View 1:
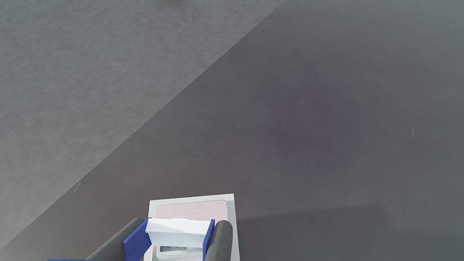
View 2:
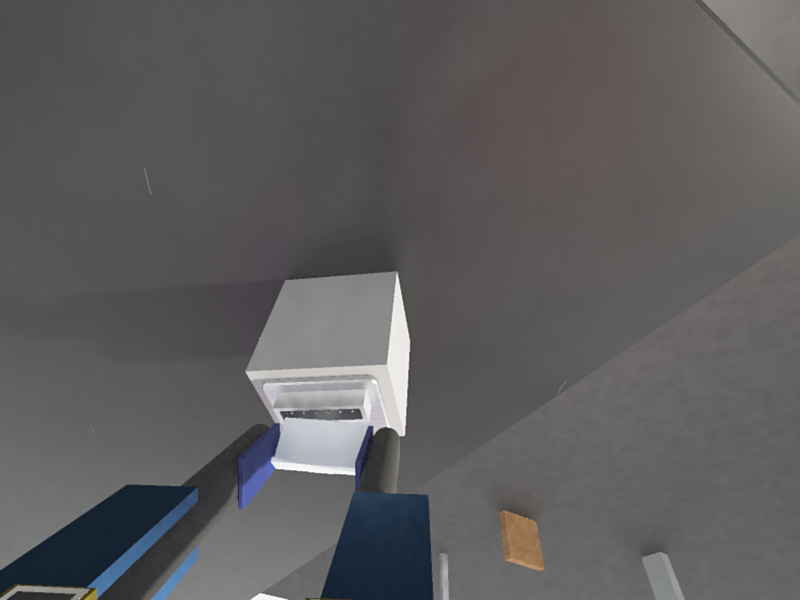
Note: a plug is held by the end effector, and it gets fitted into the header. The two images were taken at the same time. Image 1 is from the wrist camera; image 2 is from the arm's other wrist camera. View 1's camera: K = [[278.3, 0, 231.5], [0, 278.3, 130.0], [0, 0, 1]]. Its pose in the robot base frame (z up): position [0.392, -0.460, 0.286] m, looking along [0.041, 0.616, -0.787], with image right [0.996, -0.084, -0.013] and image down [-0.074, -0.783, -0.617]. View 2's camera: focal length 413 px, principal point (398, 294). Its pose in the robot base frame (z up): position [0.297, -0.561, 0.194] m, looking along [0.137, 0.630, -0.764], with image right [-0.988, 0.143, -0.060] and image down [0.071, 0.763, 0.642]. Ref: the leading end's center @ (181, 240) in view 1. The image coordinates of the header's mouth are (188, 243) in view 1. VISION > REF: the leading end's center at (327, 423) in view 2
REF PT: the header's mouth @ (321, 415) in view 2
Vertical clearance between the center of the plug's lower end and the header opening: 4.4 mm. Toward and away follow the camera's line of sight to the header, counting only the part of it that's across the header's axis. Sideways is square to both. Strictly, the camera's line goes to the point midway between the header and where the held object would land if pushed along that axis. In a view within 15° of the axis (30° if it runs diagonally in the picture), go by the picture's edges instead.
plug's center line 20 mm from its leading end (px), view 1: (178, 226)
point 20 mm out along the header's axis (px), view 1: (184, 233)
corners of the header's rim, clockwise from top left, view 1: (160, 239), (216, 234), (216, 246), (159, 252)
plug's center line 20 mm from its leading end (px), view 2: (318, 468)
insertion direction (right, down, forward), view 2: [0.06, -0.64, 0.76]
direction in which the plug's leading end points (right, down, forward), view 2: [0.08, -0.76, 0.64]
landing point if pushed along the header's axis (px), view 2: (329, 415)
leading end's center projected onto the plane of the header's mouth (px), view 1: (182, 242)

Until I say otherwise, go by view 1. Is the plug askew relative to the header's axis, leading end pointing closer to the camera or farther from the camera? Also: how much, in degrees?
closer, 7°

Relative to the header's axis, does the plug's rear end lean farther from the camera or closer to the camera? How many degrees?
farther, 7°

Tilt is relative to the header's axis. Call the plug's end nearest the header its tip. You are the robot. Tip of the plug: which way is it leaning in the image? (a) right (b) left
b

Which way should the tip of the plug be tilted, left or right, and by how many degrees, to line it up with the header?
Right, 7 degrees

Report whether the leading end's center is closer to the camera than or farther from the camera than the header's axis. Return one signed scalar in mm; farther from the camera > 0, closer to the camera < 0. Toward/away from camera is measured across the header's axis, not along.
+2

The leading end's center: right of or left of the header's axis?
left

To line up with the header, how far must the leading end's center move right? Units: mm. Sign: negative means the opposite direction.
+3

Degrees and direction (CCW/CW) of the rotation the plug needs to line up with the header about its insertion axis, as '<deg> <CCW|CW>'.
7 CCW

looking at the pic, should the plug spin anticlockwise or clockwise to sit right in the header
anticlockwise
